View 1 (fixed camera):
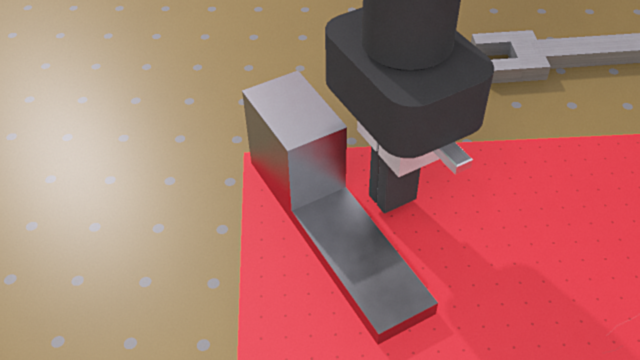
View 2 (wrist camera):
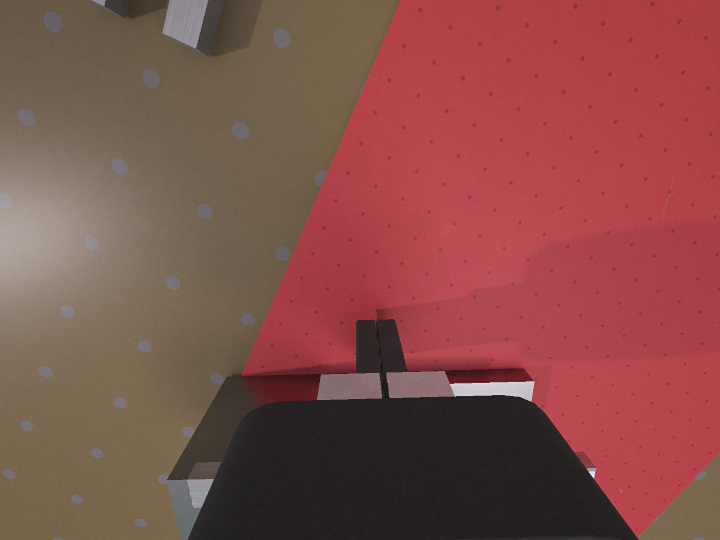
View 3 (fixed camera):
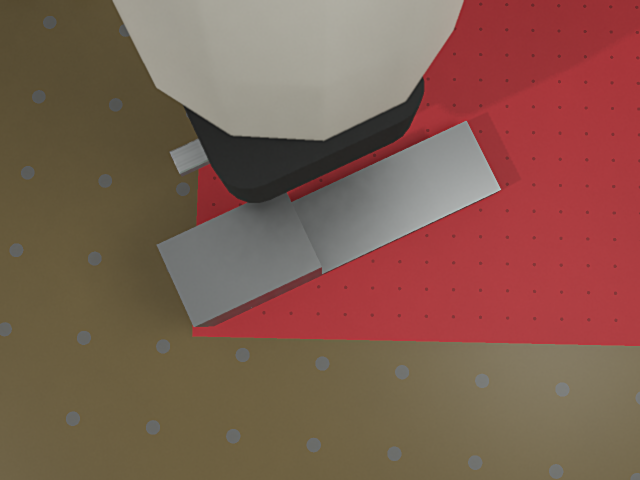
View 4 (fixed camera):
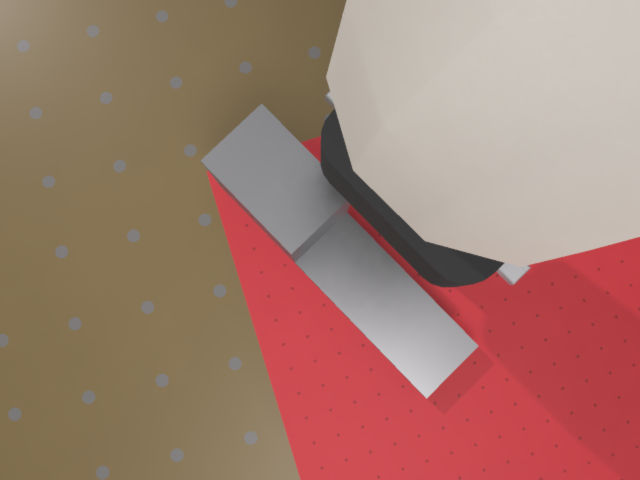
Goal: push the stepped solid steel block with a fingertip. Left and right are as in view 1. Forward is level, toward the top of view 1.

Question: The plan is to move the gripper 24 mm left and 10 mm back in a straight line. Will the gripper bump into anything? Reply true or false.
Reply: true
